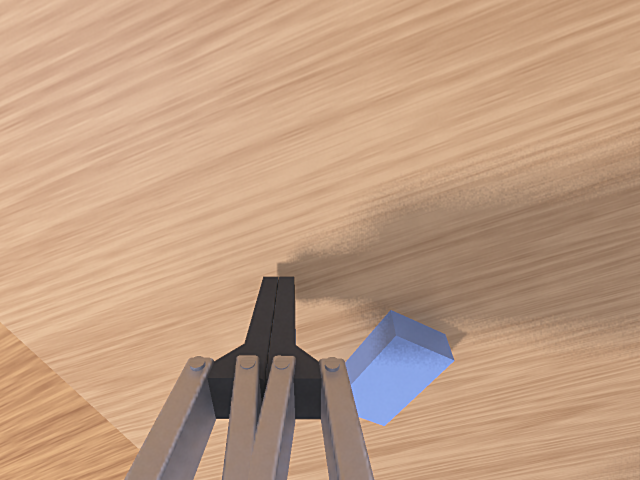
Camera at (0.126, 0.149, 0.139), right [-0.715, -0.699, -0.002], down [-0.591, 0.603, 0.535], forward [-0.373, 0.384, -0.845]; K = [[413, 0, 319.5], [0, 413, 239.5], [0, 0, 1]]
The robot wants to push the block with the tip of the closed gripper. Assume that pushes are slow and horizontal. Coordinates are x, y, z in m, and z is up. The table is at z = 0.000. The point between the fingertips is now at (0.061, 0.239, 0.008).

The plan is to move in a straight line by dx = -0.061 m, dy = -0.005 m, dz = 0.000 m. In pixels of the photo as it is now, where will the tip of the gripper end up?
(385, 361)

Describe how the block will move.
It slides, and turns clockwise by about 10° (seen from above).
